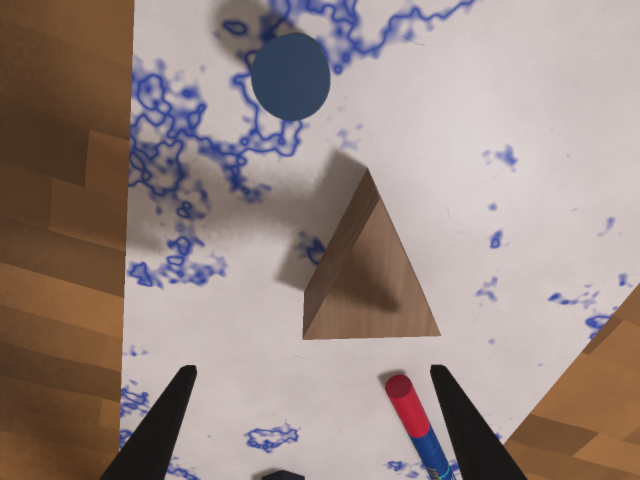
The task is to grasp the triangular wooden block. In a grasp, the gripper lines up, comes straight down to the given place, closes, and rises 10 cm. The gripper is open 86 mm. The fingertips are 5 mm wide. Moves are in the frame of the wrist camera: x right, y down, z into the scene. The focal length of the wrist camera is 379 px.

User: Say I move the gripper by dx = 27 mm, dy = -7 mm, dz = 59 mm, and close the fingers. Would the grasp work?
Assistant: No.
